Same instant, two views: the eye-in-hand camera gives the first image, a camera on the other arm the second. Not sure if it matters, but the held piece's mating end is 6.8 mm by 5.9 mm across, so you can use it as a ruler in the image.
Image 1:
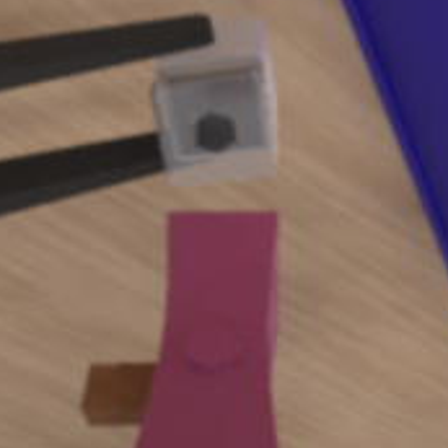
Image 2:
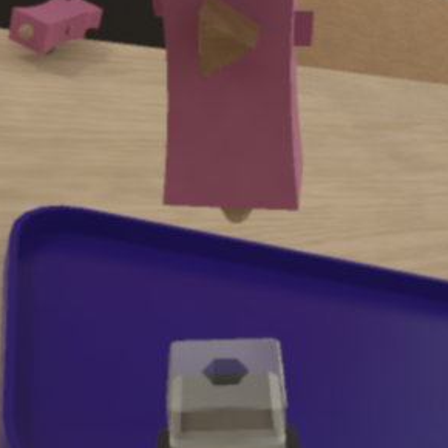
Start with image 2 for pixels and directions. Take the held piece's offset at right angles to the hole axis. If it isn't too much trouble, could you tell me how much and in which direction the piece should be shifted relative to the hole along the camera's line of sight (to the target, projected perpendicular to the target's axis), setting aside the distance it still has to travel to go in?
2.9 mm toward the camera
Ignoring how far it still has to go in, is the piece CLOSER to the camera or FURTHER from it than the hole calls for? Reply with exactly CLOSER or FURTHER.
FURTHER
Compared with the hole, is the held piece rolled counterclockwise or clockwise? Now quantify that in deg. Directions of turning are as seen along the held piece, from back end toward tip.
8.3° clockwise
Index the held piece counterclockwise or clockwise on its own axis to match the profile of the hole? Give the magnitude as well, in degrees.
8.3° counterclockwise
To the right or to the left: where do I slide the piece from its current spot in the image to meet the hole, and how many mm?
To the left, 2.3 mm
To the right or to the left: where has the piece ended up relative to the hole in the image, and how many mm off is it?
To the right, 2.3 mm
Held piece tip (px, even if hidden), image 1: [226, 244]
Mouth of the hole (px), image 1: [214, 132]
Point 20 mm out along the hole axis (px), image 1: [206, 204]
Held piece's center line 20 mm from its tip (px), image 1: [219, 345]
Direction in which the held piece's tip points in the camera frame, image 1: [-0.01, -0.37, 0.93]
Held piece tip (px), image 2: [236, 218]
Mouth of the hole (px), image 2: [225, 371]
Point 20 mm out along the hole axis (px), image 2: [222, 268]
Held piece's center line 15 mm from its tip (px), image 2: [234, 119]
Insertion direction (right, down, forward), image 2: [0.02, 0.78, 0.63]
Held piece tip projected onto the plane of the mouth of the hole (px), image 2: [238, 360]
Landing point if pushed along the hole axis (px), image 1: [233, 143]
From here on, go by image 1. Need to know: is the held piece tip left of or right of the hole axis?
Right
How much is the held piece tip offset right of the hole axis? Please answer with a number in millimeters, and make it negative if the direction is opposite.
3.3
